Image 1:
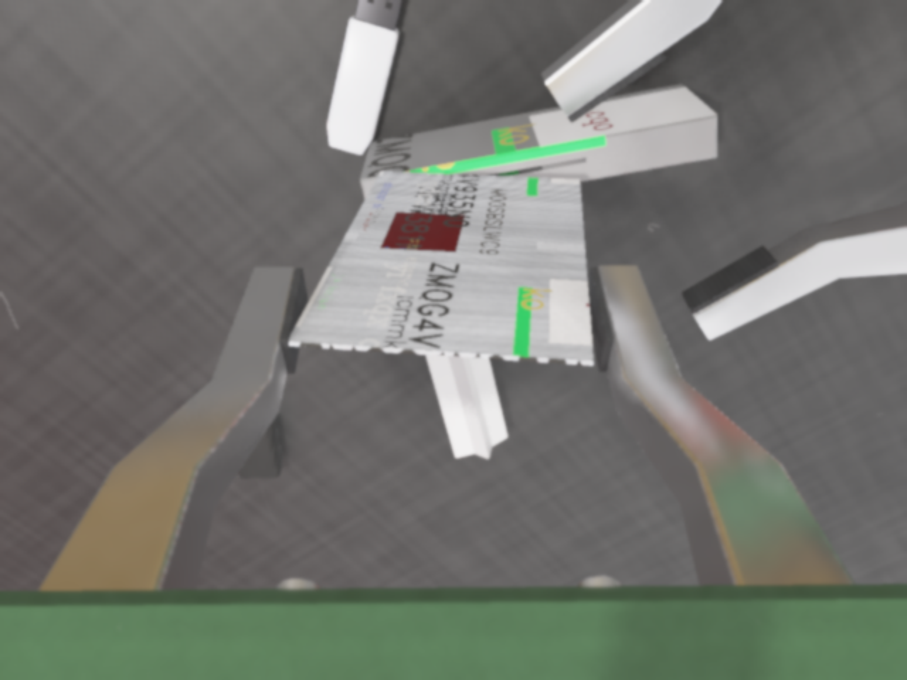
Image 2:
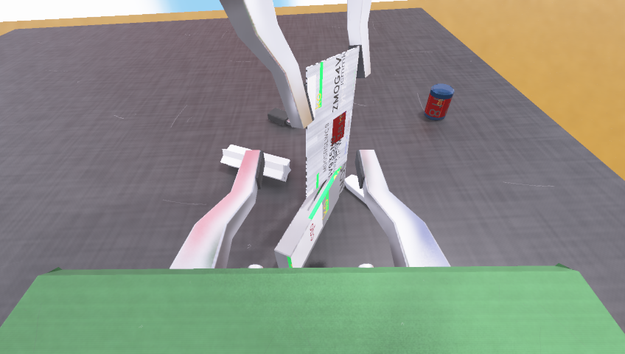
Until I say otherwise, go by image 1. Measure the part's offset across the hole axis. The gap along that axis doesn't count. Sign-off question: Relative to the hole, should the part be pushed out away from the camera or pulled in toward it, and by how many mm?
Out away from the camera, 3 mm

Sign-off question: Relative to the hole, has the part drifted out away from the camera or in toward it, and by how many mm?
In toward the camera, 3 mm

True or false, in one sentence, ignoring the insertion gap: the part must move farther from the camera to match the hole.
True, it must move farther from the camera.

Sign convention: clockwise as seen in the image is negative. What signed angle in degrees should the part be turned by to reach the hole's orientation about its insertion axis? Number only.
10

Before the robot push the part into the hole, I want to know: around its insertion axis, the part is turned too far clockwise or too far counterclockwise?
Too far clockwise

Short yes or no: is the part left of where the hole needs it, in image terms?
Yes

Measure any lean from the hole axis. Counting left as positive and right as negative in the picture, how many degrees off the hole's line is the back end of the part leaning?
7°

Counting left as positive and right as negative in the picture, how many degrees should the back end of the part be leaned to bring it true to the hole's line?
-7°
